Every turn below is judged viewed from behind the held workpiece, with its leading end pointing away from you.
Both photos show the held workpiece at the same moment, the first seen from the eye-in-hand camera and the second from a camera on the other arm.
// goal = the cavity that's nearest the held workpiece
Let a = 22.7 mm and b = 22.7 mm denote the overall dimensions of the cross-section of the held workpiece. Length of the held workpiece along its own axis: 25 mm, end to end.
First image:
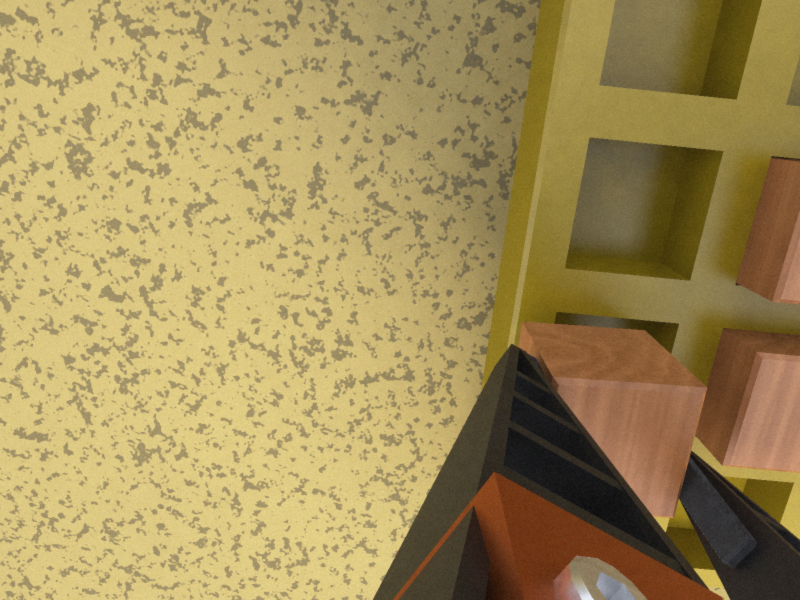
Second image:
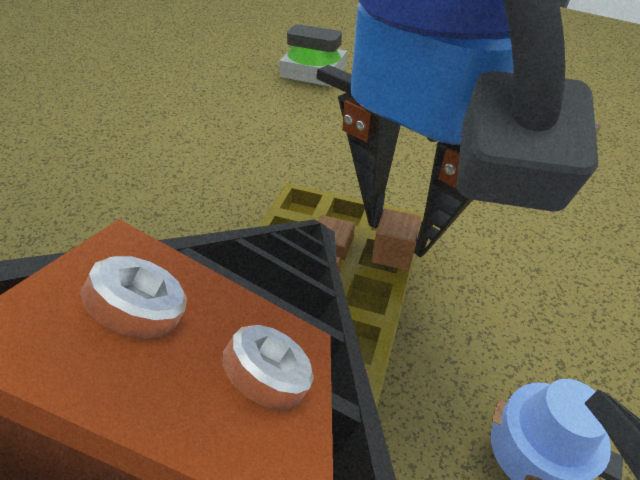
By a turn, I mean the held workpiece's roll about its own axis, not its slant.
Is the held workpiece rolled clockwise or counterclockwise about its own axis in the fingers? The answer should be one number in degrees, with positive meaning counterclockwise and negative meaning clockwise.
28
